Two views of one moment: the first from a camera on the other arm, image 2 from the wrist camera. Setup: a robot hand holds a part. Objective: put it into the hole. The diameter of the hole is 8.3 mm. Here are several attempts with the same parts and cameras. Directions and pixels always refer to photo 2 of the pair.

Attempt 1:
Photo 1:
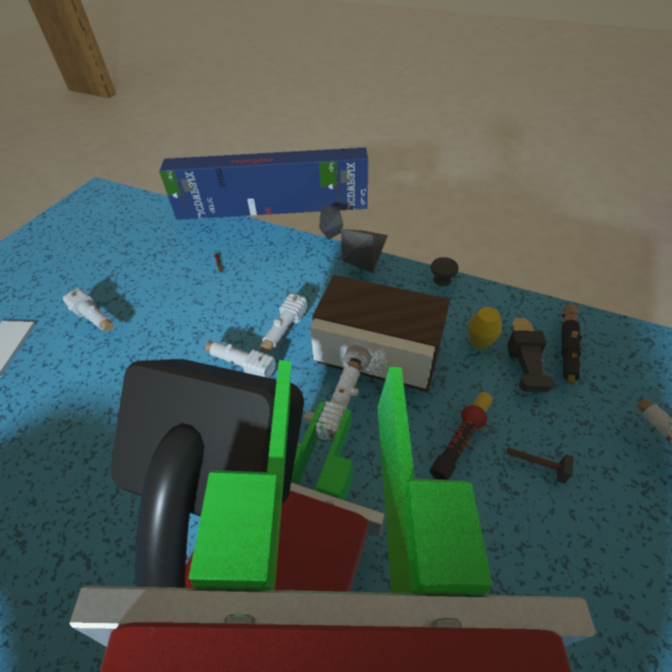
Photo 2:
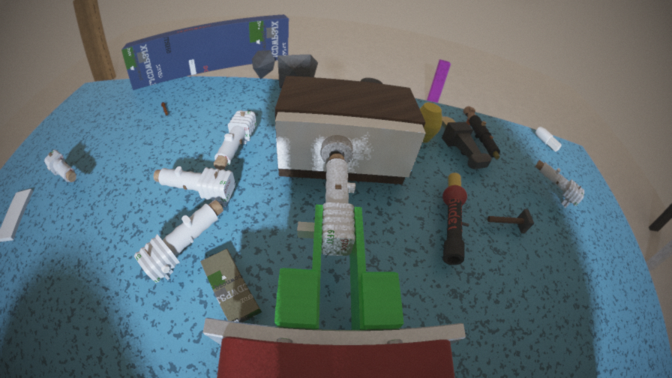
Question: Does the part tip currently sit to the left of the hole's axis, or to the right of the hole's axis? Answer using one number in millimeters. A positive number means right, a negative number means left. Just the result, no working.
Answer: 0.0

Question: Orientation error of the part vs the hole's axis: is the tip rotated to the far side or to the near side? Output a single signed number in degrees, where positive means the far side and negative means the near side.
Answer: 0.0

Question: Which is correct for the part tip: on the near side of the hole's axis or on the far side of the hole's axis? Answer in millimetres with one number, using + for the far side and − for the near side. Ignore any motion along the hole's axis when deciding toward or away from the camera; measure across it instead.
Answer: 0.0
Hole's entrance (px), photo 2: [336, 155]
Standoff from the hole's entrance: 2.8 mm

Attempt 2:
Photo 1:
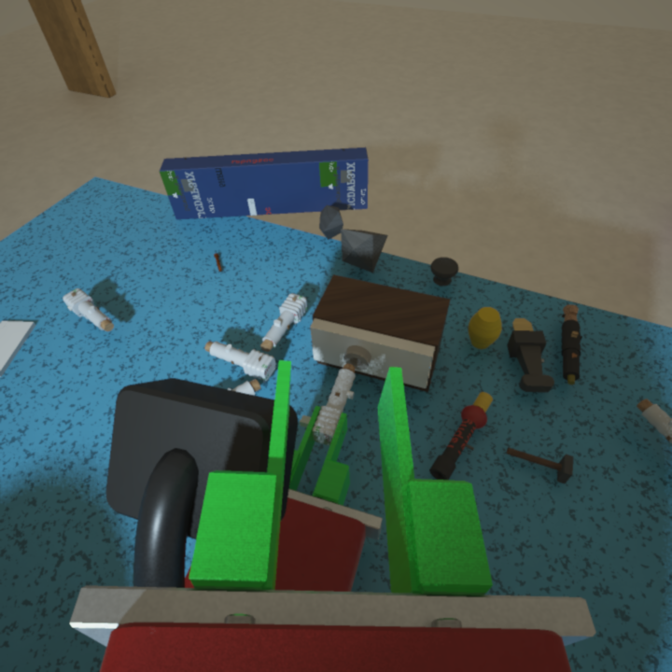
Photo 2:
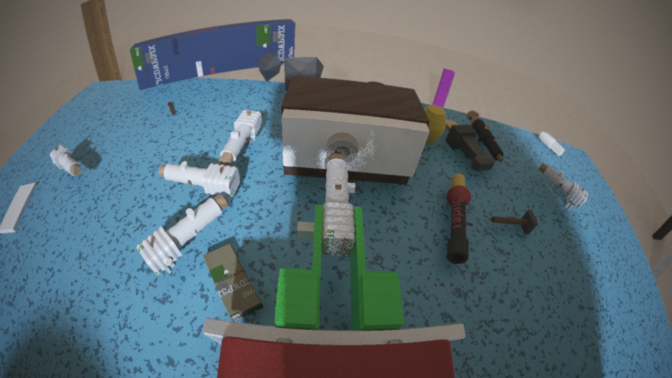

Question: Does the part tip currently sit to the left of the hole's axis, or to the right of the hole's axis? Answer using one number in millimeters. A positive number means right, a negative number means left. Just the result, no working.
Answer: -2.6

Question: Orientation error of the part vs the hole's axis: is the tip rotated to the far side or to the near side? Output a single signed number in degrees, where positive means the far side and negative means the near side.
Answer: -1.9

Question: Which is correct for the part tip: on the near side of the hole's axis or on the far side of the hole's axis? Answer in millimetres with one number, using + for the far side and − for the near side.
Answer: 0.4
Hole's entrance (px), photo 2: [341, 152]
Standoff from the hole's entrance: 4.9 mm
